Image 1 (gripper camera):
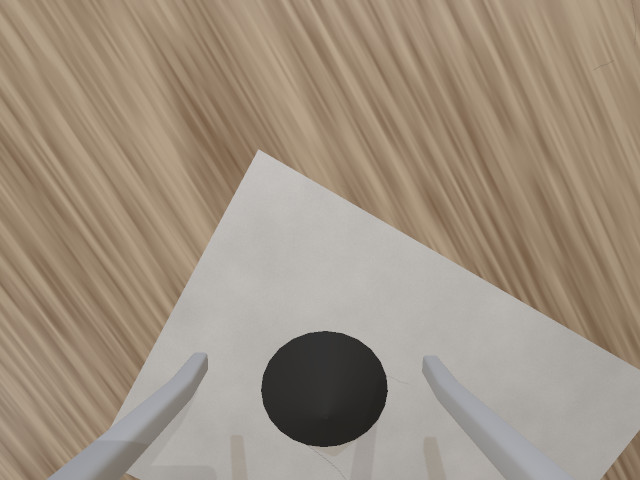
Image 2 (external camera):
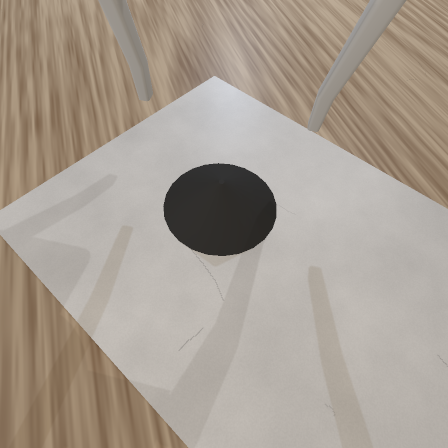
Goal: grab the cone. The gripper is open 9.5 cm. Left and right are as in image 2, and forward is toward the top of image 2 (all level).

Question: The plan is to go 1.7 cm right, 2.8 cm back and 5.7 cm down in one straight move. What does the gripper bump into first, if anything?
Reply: The table
